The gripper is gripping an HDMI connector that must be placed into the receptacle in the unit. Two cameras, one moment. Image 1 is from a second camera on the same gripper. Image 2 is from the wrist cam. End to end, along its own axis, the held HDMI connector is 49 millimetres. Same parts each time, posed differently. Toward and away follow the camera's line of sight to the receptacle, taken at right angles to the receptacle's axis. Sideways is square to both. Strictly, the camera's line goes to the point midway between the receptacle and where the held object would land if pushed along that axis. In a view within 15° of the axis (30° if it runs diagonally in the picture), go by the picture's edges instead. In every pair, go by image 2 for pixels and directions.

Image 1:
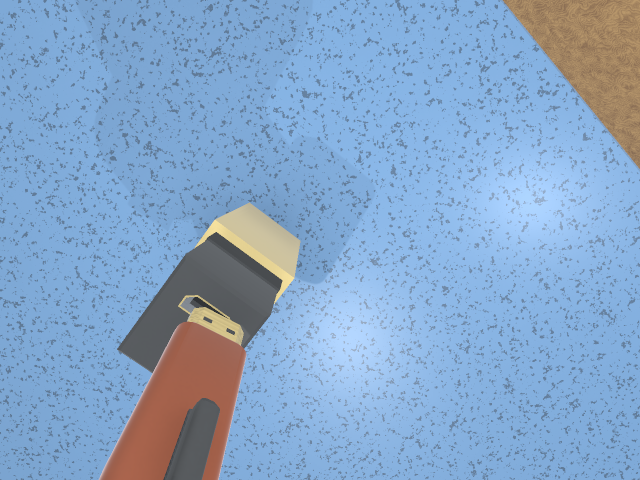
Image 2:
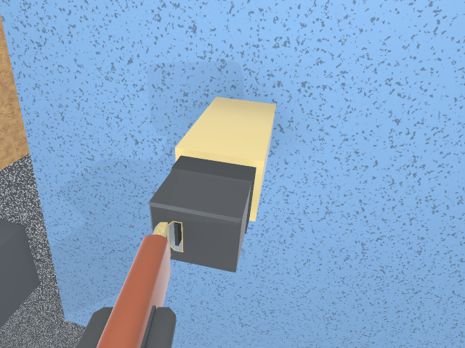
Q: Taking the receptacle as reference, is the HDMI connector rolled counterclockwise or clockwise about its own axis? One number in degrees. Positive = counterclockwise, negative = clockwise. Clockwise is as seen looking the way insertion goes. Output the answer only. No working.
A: +4.3
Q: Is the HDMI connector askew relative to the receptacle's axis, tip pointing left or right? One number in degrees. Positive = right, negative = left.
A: -7.2
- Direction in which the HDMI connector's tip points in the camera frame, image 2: [0.00, -0.42, 0.91]

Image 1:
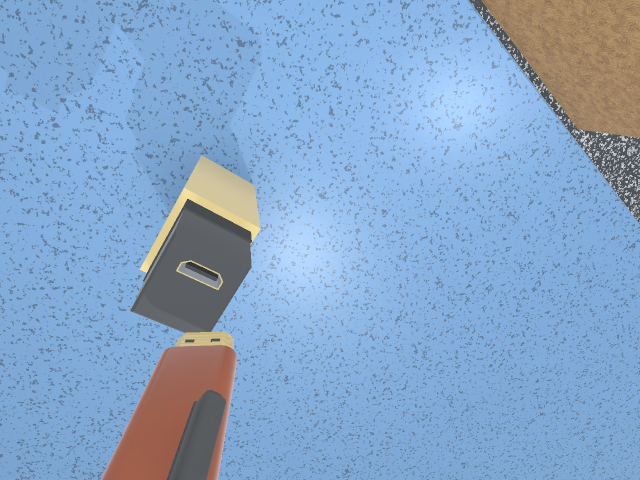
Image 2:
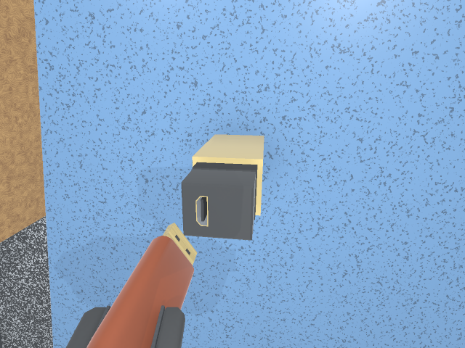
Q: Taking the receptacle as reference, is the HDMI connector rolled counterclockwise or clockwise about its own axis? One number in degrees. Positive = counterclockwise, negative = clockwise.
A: +31.6
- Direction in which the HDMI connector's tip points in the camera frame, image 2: [0.14, -0.41, 0.90]
